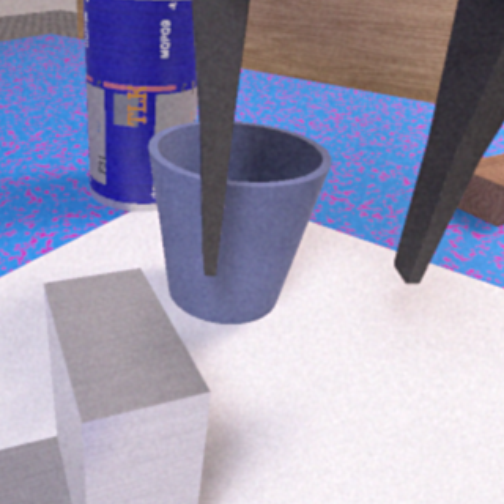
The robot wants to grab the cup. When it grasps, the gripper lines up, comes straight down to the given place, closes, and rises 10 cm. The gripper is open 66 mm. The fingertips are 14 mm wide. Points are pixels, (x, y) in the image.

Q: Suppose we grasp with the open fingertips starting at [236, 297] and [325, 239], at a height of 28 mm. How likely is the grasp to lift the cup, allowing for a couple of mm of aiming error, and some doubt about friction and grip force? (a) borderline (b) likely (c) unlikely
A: c
